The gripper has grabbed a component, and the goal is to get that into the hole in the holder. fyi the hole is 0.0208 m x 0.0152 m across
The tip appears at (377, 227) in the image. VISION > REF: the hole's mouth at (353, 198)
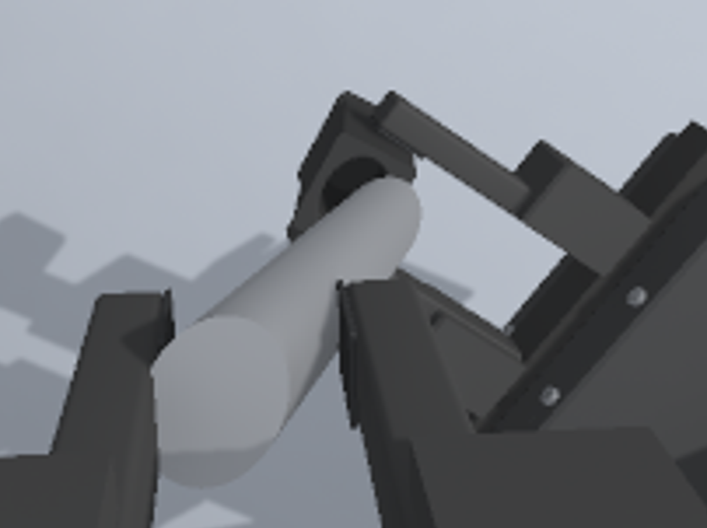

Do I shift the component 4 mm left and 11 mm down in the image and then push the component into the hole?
Not yet. Swing the component's back end 10.8 deg right and 5.0 deg down in the image, pivoting on its tip. Then make that move, and push it straight in.

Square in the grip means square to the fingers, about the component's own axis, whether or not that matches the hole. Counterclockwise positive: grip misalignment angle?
-33.0°

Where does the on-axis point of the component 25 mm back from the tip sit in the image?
(349, 256)

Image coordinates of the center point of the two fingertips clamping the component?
(256, 329)

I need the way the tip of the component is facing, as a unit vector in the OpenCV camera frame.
[0.31, -0.17, 0.93]

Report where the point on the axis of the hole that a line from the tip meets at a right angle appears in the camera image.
(350, 280)

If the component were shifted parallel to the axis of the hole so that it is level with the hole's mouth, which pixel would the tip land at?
(374, 155)
